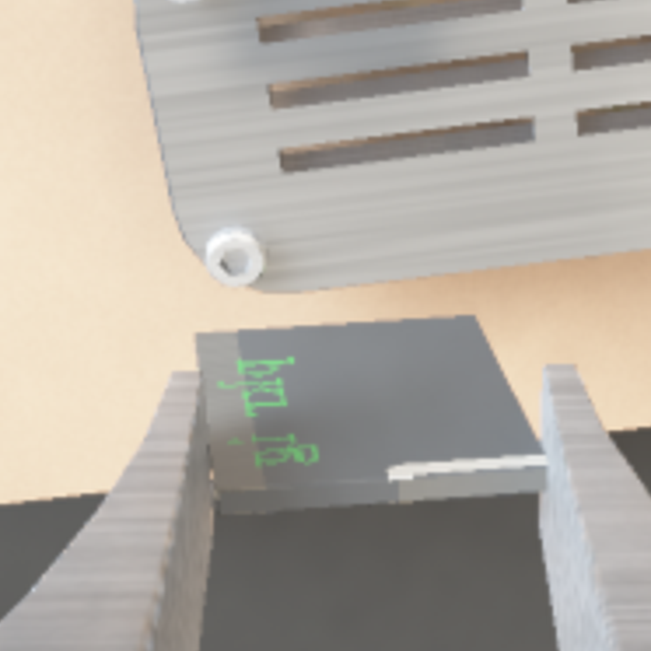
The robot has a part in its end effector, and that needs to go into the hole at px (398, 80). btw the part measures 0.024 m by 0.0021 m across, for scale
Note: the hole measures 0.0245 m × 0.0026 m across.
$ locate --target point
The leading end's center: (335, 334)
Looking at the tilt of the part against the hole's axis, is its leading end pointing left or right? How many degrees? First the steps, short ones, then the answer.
Leading end at (335, 334)
30 mm back along its center line: (381, 479)
If it were straight, that would be at (339, 540)
The difference has a component of 45.7 px right
At about 13.81 px/mm, that's 45.7 / 13.81 = 3.3 mm
Its tail end leans asin(3.3 / 30) = 6° that way, so its leading end points left
=> 6° left
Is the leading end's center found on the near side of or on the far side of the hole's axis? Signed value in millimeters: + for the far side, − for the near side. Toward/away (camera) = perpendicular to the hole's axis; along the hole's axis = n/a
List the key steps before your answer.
Leading end at (335, 334), hole at (398, 80)
Gap along the axis ≈ 28.1 mm
Pushed straight in, it lands at (332, 188)
Its miss has a component of 104.2 px to the far side
Scale that way ≈ 9.69 px/mm
Offset = 104.2 / 9.69 = 10.8 mm
=> 10.8
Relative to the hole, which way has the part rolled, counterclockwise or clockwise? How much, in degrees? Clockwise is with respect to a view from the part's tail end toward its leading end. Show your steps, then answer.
Across its leading end, its midline runs from (194, 343) to (474, 325)
Matched to the hole, that would run from (196, 359) to (473, 309)
So it's rolled about 7° clockwise
=> 7° clockwise
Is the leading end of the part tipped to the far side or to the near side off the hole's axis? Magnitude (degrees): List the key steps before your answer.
If it were straight, the part would be seen about 30° from end-on
It's seen about 21° from end-on
Its tail end leans 30 - 21 = 9° to the near side, so its leading end points to the far side
=> 9° to the far side
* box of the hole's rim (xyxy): [267, 50, 530, 110]
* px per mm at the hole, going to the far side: 10.0
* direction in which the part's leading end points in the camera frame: [-0.12, -0.41, 0.90]
